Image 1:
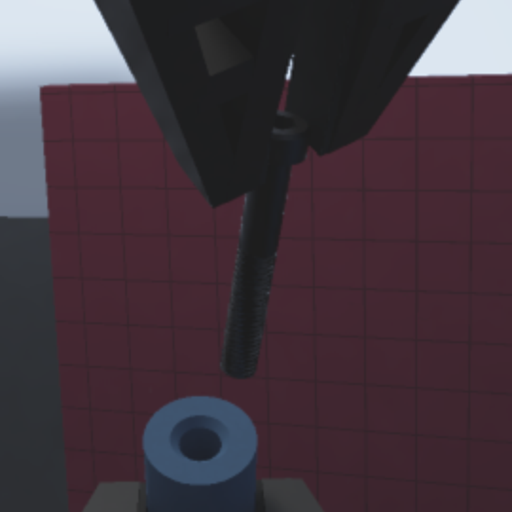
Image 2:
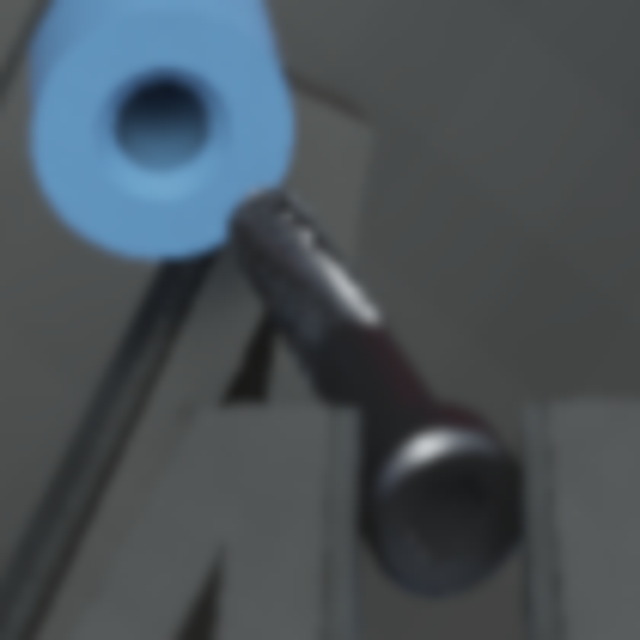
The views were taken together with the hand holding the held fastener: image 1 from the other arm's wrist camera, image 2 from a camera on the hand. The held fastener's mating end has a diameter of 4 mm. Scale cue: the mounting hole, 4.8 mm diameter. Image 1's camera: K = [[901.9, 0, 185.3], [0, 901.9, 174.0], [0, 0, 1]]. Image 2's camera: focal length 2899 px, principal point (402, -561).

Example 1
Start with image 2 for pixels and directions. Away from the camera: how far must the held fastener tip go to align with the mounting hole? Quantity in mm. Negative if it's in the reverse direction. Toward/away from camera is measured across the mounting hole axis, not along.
-1.7

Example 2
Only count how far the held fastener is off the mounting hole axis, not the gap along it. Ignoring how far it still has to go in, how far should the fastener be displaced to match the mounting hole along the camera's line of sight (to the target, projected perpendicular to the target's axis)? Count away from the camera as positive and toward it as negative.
-1.7 mm

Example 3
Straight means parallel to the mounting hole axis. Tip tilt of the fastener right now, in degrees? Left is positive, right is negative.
+8°

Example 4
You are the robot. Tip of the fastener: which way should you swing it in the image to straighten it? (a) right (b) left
a
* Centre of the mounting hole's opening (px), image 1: (200, 438)
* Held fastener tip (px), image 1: (238, 367)
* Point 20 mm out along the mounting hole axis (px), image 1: (197, 296)
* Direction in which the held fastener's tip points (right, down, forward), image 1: [-0.10, 0.88, 0.46]
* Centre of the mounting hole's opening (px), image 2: (163, 133)
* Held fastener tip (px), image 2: (267, 225)
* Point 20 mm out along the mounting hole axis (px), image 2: (190, 308)
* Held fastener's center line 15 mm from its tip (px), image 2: (353, 363)
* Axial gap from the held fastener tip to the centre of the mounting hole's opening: 9.4 mm
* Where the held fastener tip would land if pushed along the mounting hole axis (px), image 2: (249, 149)
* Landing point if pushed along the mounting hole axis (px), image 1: (237, 430)
